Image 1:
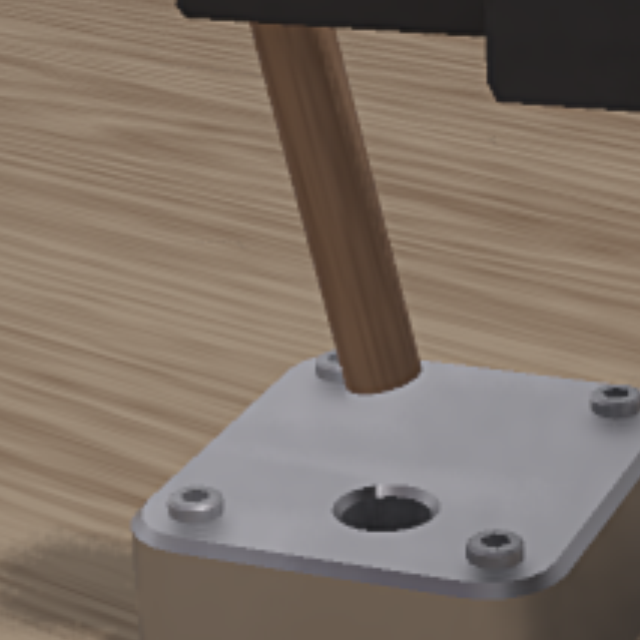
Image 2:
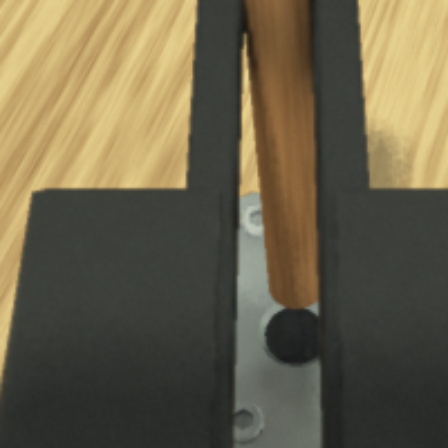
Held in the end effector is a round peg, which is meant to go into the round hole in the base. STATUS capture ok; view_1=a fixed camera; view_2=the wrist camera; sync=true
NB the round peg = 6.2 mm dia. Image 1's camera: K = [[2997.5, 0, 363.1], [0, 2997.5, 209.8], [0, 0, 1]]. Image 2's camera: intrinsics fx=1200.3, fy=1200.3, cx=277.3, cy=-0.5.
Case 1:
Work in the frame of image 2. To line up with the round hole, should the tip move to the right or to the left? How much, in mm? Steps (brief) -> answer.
Tip at (296, 285), round hole at (295, 332)
Gap along the axis ≈ 11.3 mm
Pushed straight in, it lands at (295, 334)
Its miss has a component of 0.0 px to the left
Scale that way ≈ 8.67 px/mm
Offset = 0.0 / 8.67 = 0.0 mm
Answer: 0.0 mm

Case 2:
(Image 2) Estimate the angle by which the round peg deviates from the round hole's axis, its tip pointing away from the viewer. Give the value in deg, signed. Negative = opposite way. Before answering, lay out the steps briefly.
Tip at (296, 285)
30 mm back along its center line: (281, 75)
If it were straight, that would be at (300, 120)
The difference has a component of 48.5 px away from the viewer
At about 8.7 px/mm, that's 48.5 / 8.7 = 5.6 mm
Its tail end leans asin(5.6 / 30) = 11° that way, so its tip points toward the viewer
Answer: -11

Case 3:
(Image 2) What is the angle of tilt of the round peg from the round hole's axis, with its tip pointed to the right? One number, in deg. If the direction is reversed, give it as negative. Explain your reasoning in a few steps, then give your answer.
Tip at (296, 285)
30 mm back along its center line: (281, 75)
If it were straight, that would be at (300, 120)
The difference has a component of 20.4 px to the left
At about 10.92 px/mm, that's 20.4 / 10.92 = 1.9 mm
Its tail end leans asin(1.9 / 30) = 4° that way, so its tip points to the right
Answer: 4

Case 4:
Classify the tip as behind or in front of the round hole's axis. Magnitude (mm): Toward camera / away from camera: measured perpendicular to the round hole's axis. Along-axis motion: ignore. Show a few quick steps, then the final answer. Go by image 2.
Image 2: tip at (296, 285), round hole at (295, 332)
Image 1: tip at (383, 377), round hole at (386, 507)
Let g be the gap along the axis, d the offset away from image 2's camera, and s the offset to the right in image 2
s ≈ 0.0 mm
In image 2 it looks 4.8 mm out along the axis: 0.45 g + 0.89 d = 4.8
In image 1 it looks 10.1 mm out along the axis: 0.9 g + 0.17 d + 0.4 s = 10.1
Solving: g = 11.3 mm, d = -0.3 mm
Answer: 0.3 mm in front

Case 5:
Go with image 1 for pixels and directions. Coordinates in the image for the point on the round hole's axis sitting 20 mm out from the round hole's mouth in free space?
(376, 272)

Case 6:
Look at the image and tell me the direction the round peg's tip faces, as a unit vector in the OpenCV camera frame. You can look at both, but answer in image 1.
[0.24, 0.92, 0.32]

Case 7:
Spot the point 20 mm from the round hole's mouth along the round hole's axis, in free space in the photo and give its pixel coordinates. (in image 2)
(297, 241)

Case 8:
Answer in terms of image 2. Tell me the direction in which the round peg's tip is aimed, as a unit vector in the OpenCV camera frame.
[0.06, 0.80, 0.60]

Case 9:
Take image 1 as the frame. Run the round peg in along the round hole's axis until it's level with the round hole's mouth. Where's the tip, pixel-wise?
(389, 508)
